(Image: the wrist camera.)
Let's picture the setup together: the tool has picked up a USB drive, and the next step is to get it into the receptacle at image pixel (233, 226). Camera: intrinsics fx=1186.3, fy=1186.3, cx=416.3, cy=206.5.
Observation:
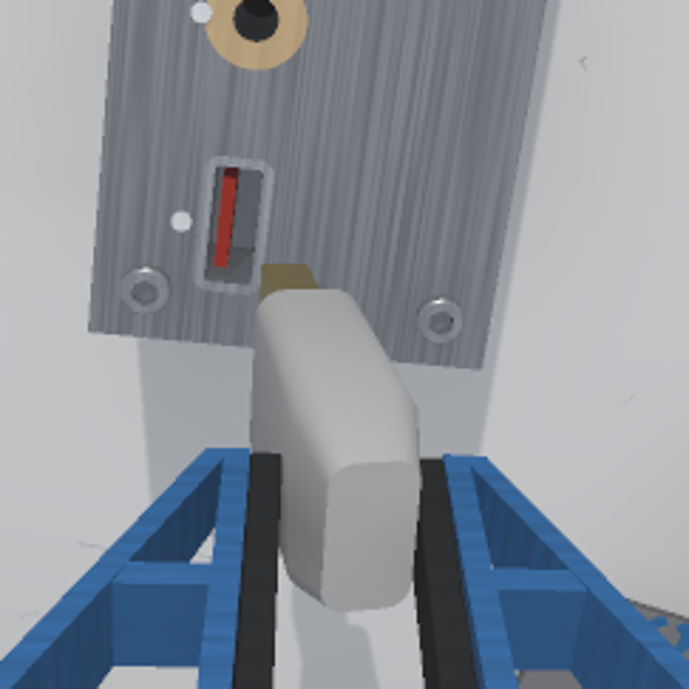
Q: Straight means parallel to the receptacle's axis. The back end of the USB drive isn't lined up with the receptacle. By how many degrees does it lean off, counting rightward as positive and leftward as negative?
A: +9.8°
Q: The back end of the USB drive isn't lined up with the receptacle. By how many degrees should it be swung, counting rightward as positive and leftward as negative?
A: -9.8°
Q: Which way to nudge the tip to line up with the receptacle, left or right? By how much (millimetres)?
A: 5.6 mm left
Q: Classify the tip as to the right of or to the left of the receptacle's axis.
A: right
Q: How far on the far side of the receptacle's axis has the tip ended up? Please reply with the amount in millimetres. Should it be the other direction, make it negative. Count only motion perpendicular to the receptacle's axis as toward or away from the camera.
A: 6.7
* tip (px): (281, 320)
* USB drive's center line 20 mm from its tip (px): (319, 414)
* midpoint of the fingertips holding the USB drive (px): (345, 481)
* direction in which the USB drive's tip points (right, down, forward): [-0.26, -0.29, 0.92]
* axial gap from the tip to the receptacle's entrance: 7.7 mm
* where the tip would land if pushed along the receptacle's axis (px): (282, 292)
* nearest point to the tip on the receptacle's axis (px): (229, 250)
